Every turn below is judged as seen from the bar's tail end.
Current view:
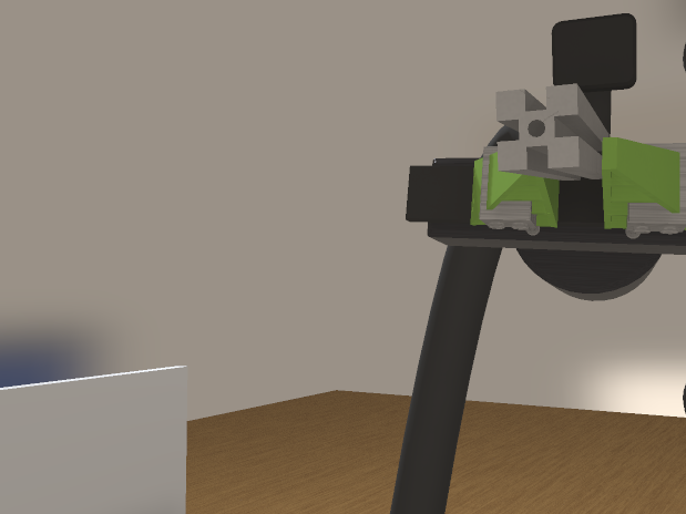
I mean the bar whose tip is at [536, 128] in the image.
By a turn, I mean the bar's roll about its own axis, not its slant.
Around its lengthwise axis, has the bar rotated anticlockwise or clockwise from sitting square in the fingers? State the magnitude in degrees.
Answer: Clockwise, 3°
